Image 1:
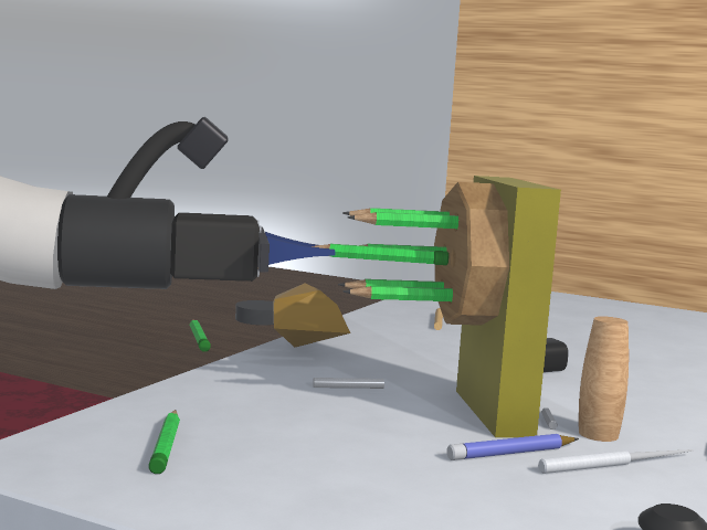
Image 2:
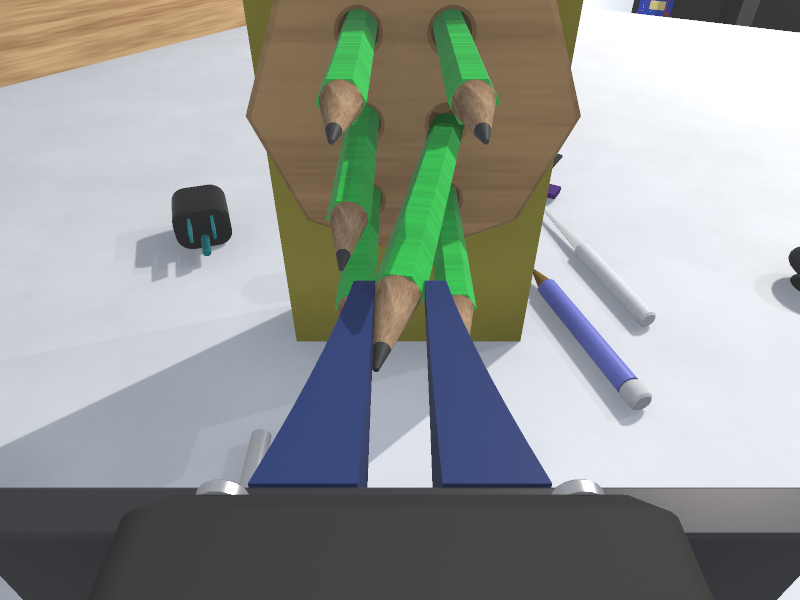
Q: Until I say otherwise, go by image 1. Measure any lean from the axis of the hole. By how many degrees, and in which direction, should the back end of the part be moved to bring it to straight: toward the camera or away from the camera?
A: 10°, toward the camera
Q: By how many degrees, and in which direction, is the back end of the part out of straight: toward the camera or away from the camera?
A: 10°, away from the camera
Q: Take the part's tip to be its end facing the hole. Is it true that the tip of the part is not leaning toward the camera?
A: No
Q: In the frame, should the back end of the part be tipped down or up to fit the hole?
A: down
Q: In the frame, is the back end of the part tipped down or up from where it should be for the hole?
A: up
